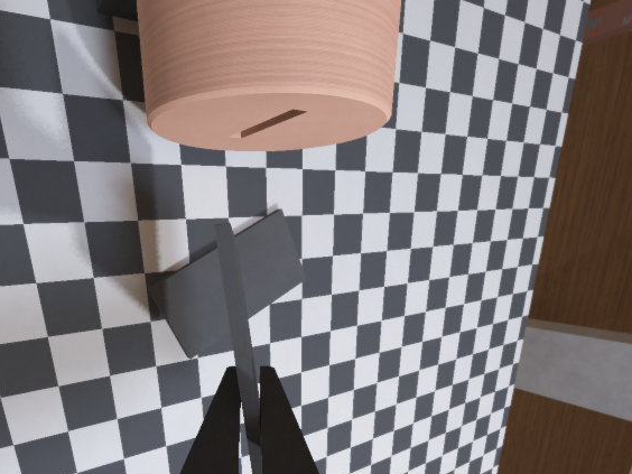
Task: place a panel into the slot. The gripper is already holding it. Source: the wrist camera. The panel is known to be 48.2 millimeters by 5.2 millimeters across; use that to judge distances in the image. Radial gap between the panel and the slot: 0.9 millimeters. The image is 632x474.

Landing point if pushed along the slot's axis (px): (223, 102)
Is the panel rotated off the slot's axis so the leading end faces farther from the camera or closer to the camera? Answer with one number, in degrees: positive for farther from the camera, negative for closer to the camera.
10
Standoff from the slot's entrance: 43.2 mm
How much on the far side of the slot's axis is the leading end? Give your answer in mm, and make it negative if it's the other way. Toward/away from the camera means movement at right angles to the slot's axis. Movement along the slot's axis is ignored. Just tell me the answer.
-32.7
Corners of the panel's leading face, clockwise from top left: (214, 224), (230, 222), (237, 245), (225, 247)
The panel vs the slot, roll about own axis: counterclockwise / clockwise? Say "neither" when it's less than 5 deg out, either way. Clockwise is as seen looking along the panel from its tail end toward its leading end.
Counterclockwise
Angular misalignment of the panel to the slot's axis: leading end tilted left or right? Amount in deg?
Left, 7 deg
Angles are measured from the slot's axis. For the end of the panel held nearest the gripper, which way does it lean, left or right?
right
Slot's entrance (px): (263, 125)
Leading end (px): (227, 237)
